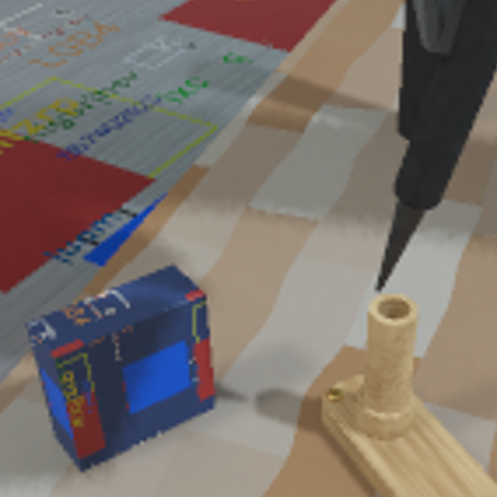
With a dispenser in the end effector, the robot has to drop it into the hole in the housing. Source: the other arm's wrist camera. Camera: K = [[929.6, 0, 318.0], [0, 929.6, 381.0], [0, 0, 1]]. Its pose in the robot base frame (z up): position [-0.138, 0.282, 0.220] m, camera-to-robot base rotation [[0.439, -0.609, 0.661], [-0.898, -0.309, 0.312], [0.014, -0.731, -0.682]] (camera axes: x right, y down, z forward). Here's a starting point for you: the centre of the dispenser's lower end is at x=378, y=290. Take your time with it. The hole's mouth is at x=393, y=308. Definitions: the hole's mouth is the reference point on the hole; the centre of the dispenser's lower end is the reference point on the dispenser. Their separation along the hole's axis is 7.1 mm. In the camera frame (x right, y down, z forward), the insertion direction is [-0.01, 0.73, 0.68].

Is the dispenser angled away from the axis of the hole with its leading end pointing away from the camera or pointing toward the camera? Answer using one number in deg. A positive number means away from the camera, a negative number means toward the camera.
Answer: 6
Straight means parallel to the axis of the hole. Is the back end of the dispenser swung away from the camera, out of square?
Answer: No
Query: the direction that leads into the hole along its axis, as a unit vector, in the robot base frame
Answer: [0.00, 0.00, -1.00]
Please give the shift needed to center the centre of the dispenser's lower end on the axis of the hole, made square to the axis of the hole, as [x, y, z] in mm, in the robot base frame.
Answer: [2.9, -4.1, 0.0]
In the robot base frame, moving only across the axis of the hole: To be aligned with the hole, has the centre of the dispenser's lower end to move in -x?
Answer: No
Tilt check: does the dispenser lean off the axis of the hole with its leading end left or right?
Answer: Left
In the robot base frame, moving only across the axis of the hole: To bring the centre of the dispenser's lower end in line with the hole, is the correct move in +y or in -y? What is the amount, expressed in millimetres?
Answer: -y, 4 mm
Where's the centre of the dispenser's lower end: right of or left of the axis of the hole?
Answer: Left
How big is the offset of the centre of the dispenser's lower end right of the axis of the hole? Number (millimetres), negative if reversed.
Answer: -5
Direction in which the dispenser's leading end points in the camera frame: [-0.23, 0.62, 0.75]
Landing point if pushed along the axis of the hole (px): x=376, y=310
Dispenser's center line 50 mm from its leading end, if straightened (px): x=390, y=126
